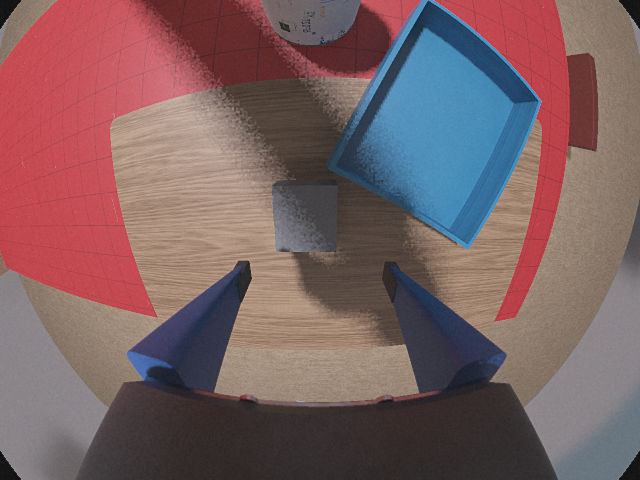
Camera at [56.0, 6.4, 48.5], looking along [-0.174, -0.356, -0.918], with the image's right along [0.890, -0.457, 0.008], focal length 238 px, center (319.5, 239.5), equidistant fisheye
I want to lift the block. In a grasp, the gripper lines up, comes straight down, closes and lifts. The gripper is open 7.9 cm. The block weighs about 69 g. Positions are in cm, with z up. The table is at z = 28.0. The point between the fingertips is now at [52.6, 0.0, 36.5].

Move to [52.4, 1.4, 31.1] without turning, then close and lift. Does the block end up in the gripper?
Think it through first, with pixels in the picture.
Open fingertips: [256, 223] and [357, 223]
Their height above the table: 3.1 cm
Way in: clear.
Between the pads: nothing. They close 0.4 cm short of it.
Answer: No.
